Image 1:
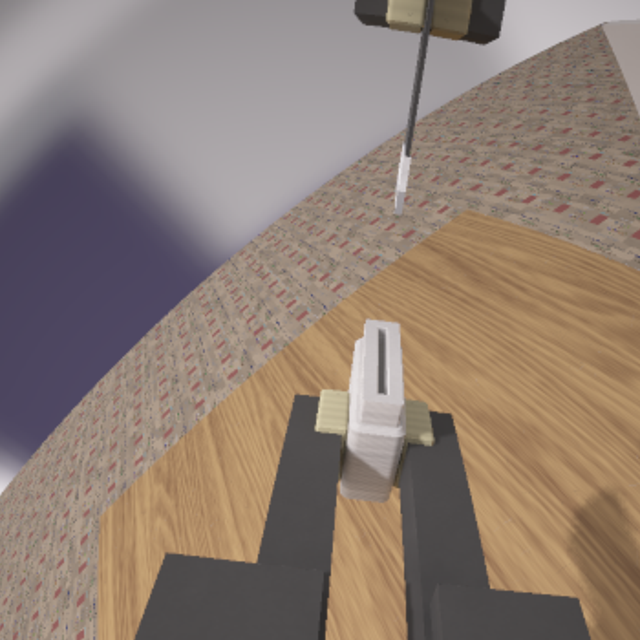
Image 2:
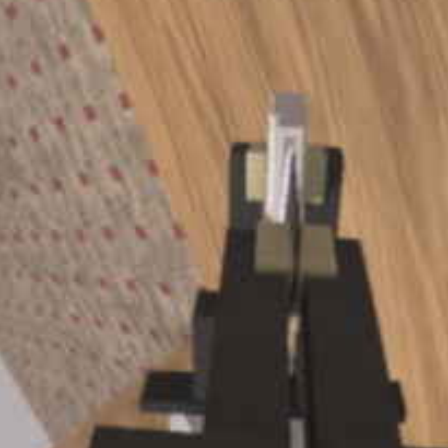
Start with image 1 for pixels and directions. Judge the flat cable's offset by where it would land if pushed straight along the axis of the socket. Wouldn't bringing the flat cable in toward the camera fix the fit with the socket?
Yes

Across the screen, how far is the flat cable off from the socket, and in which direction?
1.9 mm to the left

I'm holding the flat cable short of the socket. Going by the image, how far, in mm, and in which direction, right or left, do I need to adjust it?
1.9 mm, right

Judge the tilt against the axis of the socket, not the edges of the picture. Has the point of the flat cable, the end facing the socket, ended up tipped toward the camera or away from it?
Toward the camera
